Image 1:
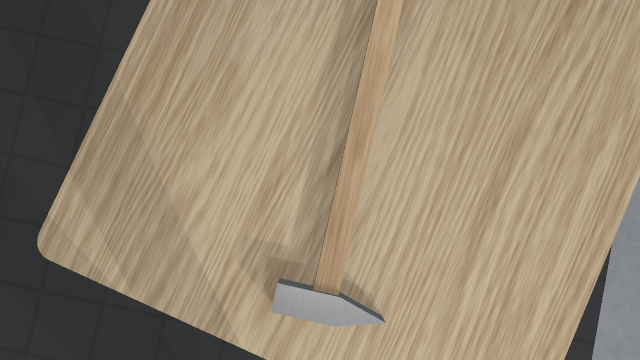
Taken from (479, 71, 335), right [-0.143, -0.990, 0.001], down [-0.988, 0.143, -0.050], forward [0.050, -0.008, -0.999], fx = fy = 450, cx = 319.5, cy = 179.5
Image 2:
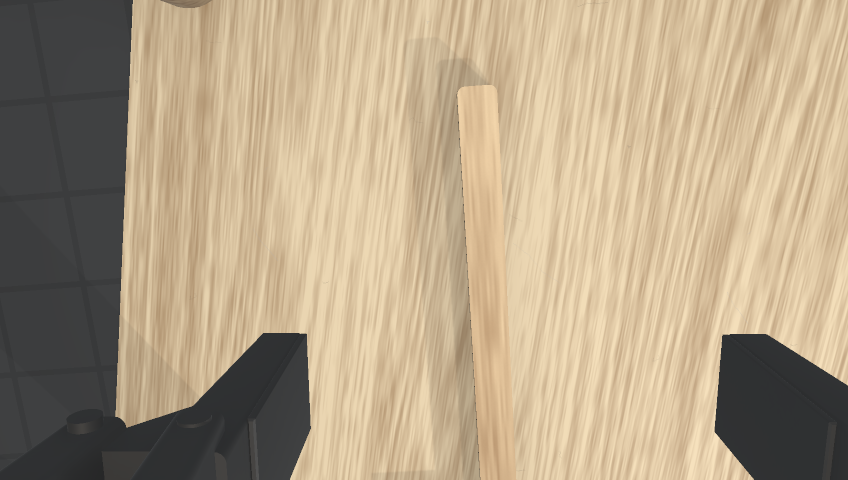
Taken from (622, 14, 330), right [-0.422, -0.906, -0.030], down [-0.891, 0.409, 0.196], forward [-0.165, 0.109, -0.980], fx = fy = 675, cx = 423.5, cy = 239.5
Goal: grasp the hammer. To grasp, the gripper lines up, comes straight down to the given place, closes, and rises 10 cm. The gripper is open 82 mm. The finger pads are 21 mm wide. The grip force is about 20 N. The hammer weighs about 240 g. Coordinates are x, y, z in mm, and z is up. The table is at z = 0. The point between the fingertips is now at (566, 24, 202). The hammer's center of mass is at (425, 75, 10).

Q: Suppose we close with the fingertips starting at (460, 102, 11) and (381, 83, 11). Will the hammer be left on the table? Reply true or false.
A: false
